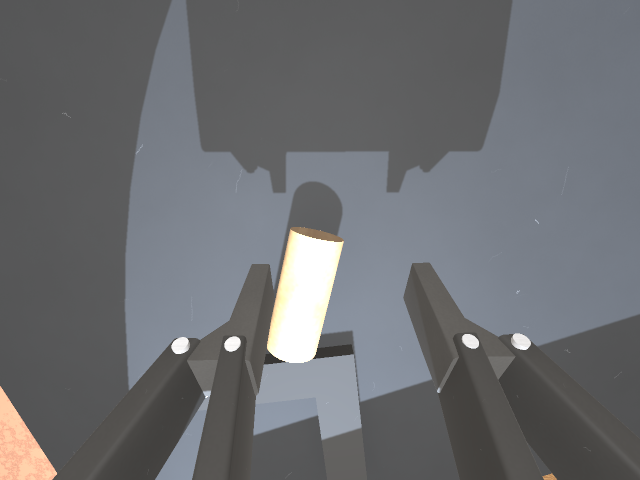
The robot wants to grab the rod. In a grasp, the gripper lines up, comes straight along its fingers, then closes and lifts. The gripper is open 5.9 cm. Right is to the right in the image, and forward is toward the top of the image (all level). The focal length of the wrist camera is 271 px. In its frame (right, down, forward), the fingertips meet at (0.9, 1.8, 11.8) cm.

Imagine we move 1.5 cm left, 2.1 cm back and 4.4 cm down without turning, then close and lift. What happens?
It's held firmly, and lifts cleanly.

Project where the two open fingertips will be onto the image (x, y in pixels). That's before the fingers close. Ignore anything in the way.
(261, 290) and (357, 289)
